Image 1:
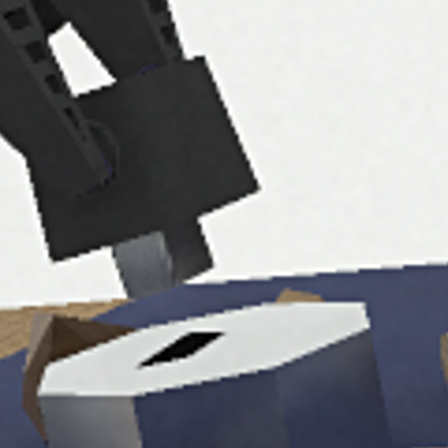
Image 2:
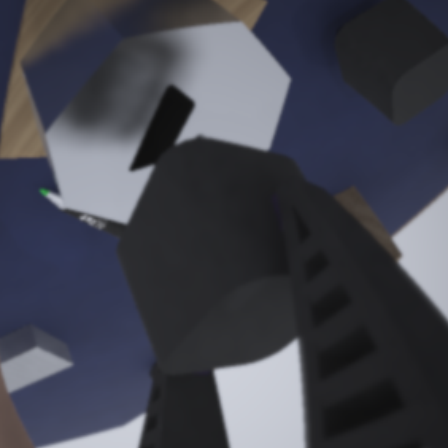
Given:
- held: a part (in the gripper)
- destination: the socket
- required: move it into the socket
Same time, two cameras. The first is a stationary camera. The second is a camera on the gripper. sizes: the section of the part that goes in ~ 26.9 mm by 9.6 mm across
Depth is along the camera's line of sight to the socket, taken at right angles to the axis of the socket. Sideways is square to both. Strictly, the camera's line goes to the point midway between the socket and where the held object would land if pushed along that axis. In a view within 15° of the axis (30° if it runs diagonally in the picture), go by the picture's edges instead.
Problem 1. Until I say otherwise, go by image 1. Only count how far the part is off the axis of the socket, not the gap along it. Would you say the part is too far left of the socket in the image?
No

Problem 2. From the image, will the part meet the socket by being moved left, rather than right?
Yes

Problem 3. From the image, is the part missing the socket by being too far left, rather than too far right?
No

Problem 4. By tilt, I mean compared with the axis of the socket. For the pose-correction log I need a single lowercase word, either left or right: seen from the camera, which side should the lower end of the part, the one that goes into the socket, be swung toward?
left

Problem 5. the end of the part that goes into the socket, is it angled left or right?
right

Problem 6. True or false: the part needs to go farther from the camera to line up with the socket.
True

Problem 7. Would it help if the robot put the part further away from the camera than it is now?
Yes

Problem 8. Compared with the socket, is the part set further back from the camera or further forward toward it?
Further forward

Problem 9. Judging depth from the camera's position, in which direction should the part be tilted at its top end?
Toward the camera's position

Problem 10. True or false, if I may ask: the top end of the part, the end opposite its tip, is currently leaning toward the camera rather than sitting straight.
False

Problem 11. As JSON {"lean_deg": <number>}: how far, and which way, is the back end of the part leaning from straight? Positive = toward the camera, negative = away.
{"lean_deg": -6}
